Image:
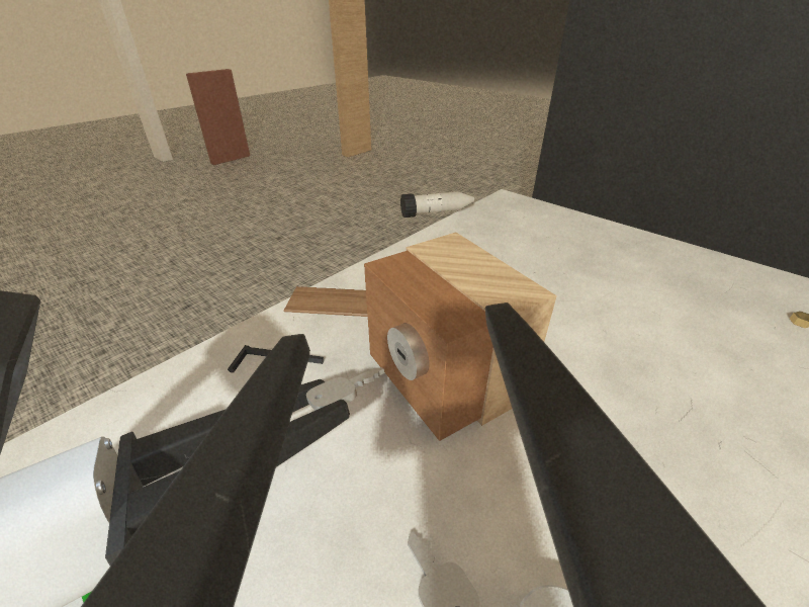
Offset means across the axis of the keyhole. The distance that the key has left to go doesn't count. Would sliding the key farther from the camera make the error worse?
Yes

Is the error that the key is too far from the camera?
Yes

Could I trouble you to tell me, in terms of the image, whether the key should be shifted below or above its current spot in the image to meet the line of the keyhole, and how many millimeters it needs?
Above, 4 mm
